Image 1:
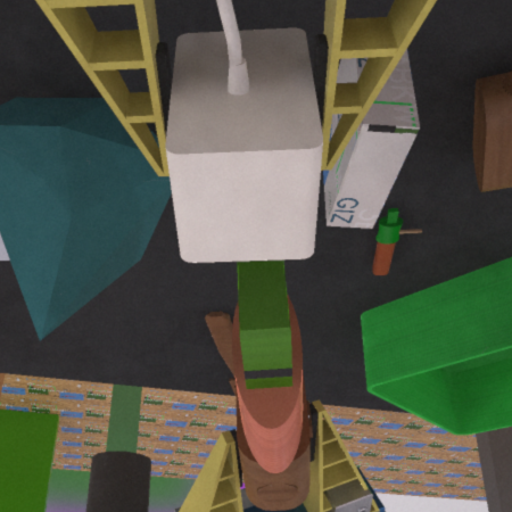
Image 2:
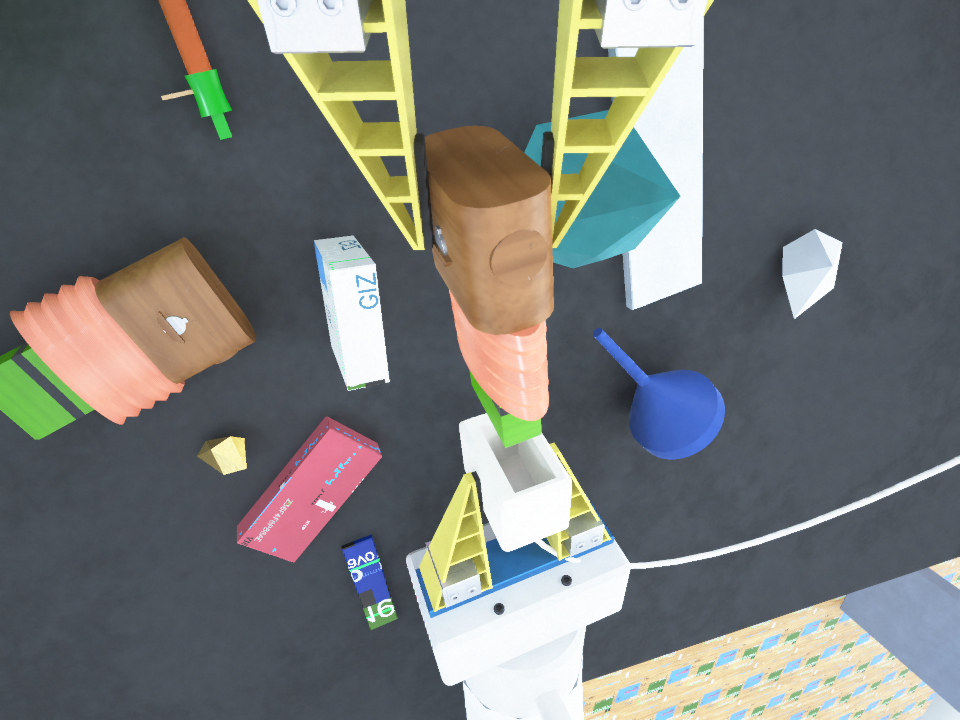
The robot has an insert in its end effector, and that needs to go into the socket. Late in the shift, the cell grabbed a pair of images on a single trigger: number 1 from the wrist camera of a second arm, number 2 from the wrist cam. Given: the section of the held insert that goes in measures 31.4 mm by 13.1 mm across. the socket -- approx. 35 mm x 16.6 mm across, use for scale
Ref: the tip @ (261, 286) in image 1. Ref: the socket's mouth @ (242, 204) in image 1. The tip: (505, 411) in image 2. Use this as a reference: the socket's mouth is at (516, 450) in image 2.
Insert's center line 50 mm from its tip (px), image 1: (270, 390)
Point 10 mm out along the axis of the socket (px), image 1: (243, 235)
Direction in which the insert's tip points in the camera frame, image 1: [-0.11, -0.65, -0.76]
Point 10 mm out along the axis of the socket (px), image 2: (515, 433)
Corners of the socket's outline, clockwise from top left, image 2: (479, 426), (517, 413), (556, 477), (514, 493)
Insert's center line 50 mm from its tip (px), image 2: (491, 294)
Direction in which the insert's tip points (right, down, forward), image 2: [0.11, 0.73, 0.67]
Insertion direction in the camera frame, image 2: [0.06, 0.75, 0.66]
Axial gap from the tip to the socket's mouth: 26.3 mm
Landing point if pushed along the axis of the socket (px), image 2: (507, 459)
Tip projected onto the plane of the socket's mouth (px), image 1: (261, 210)
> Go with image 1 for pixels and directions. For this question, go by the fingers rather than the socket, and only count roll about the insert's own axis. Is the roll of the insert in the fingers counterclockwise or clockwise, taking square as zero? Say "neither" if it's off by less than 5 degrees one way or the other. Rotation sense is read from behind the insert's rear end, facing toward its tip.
Counterclockwise
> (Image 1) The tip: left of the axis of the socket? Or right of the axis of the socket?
Right
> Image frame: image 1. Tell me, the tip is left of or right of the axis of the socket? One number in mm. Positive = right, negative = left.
4.6
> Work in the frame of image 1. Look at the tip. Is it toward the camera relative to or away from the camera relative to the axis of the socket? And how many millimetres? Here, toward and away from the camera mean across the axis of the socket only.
Toward, 2.3 mm
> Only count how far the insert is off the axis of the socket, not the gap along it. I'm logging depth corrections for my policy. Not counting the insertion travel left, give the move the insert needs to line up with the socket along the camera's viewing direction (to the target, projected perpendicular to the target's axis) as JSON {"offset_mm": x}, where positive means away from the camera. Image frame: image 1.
{"offset_mm": 2.3}
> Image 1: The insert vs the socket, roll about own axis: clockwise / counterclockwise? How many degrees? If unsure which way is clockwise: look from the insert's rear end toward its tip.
Clockwise, 1 degree
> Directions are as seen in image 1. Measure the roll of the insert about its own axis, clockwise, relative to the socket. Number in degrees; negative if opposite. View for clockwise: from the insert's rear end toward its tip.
1
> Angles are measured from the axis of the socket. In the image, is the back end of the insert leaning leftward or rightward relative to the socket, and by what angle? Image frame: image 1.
Rightward, 3°
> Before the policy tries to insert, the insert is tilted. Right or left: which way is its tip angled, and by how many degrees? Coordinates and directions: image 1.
Left, 3 degrees
